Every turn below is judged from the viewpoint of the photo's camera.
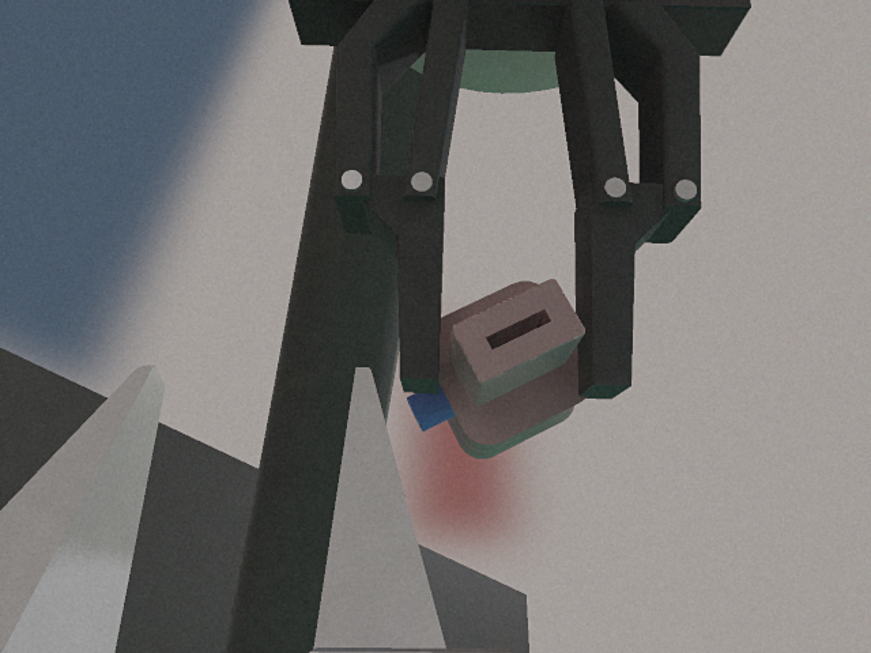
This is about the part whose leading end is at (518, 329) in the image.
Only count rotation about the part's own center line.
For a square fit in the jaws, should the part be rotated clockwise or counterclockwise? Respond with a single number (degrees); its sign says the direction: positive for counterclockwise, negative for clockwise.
-28

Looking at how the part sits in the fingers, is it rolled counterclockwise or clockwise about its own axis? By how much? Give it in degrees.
Counterclockwise, 28 deg
